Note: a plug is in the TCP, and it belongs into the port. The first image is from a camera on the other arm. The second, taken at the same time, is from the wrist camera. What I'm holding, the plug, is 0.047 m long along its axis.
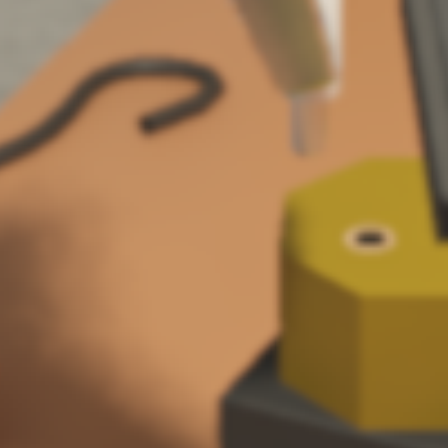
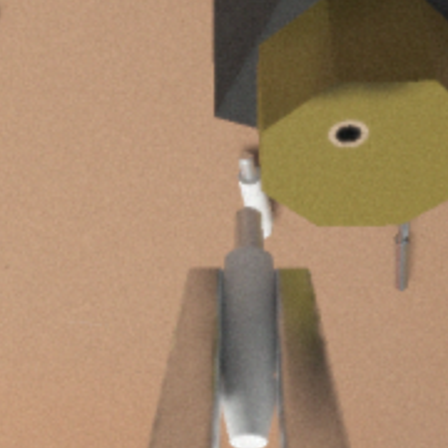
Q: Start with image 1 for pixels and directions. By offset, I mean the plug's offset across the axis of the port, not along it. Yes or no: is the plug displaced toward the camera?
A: Yes
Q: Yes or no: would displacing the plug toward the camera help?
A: No
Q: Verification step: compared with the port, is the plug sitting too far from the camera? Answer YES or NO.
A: NO
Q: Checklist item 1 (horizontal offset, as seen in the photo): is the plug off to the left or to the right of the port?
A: Left
